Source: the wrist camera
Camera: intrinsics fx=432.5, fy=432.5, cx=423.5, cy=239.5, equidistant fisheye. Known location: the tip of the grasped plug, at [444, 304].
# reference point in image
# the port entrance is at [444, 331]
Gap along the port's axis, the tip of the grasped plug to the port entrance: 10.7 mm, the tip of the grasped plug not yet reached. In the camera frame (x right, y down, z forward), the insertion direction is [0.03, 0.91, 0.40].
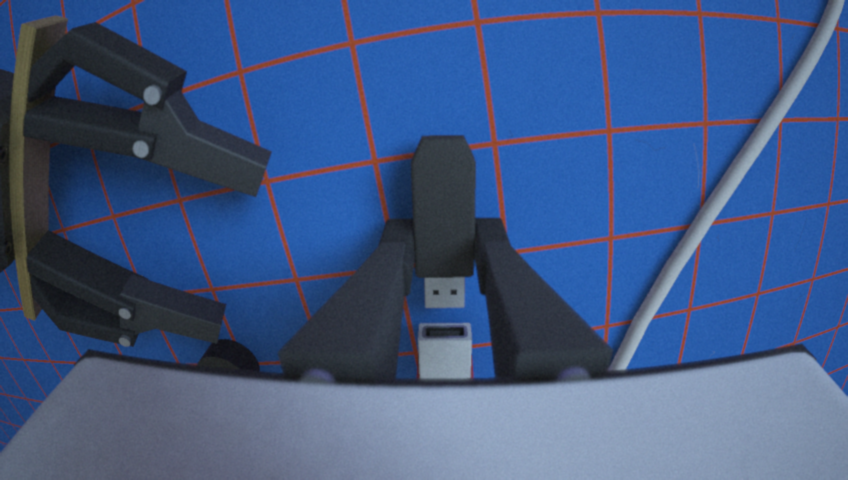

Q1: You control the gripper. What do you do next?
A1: It's lined up and straight, so push it straight in.
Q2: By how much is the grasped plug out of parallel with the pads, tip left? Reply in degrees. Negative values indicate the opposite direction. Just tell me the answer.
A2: 0
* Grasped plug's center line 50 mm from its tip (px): [442, 143]
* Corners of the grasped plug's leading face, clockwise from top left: [425, 300], [463, 300], [464, 307], [425, 308]
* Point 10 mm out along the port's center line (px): [444, 305]
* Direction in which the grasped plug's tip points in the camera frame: [0.03, 0.91, 0.41]
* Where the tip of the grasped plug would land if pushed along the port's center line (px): [445, 332]
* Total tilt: 0°
